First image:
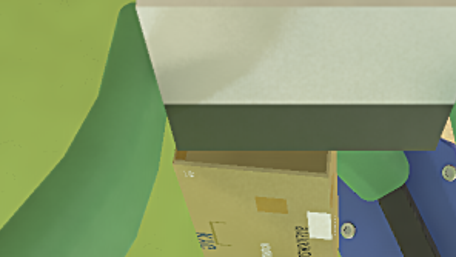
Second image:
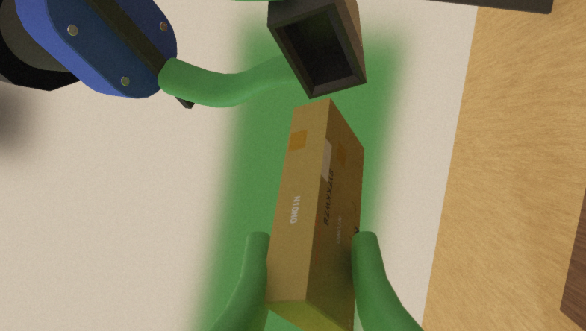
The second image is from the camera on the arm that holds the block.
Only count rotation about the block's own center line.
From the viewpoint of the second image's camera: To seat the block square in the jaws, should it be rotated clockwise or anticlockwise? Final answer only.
Clockwise
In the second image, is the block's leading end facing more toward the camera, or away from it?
Away
